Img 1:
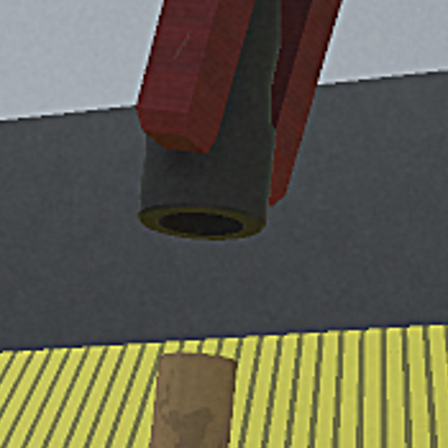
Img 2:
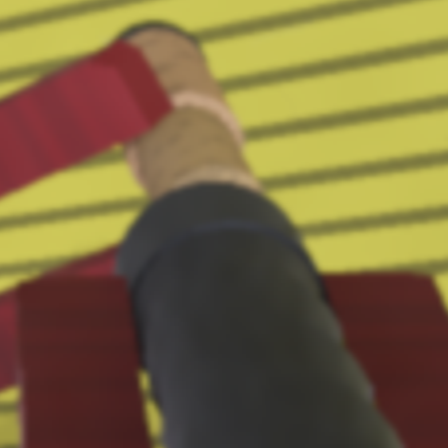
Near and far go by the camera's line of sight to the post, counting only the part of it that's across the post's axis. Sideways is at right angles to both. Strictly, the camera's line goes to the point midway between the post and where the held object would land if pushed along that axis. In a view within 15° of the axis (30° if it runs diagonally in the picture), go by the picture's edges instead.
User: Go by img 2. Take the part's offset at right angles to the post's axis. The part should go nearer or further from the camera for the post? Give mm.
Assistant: Further, 0.9 mm.
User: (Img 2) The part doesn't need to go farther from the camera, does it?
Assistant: Yes, it does.
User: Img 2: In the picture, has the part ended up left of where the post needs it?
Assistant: Yes
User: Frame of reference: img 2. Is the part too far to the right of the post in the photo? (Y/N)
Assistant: N
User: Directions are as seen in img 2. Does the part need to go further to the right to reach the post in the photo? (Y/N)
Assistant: Y
